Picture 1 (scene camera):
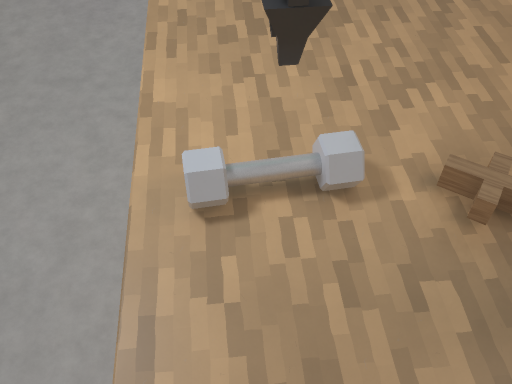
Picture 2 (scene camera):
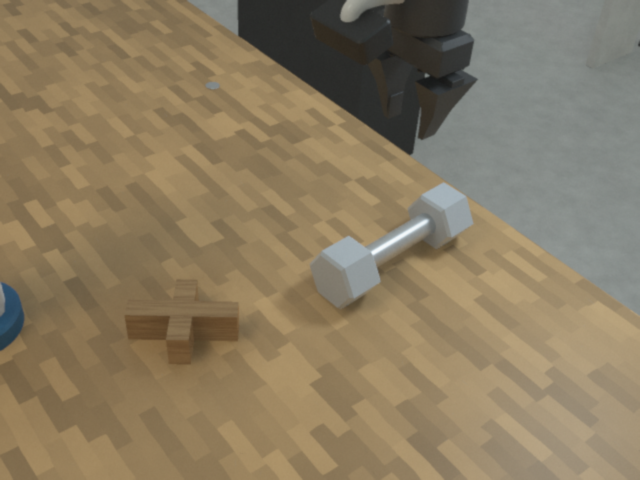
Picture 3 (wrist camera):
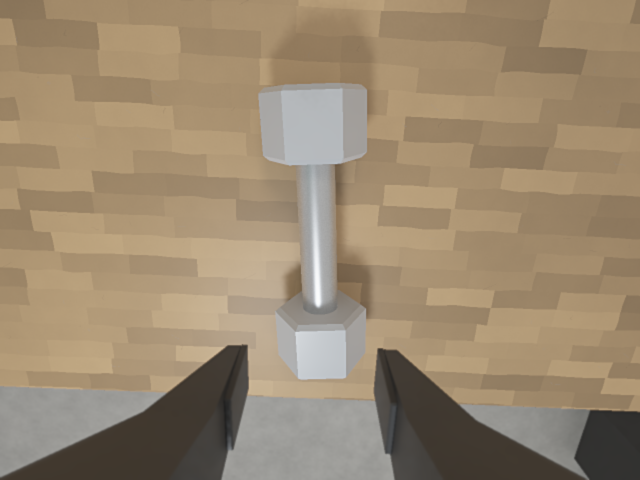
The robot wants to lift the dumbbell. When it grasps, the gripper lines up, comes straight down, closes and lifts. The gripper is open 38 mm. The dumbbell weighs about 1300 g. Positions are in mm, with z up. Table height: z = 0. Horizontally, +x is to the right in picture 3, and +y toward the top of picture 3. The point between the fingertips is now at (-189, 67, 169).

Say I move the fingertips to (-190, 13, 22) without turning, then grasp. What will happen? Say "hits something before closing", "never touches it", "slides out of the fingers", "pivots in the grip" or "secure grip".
hits something before closing

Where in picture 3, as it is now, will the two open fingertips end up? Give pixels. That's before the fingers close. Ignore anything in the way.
(288, 299) and (342, 301)

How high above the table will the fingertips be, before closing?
22 mm

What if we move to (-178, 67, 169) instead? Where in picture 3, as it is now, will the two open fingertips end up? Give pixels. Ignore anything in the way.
(286, 366) and (412, 369)

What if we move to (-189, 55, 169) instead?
(250, 401) and (373, 404)

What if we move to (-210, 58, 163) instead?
(187, 381) and (305, 384)

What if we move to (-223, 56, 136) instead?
(177, 337) and (274, 340)
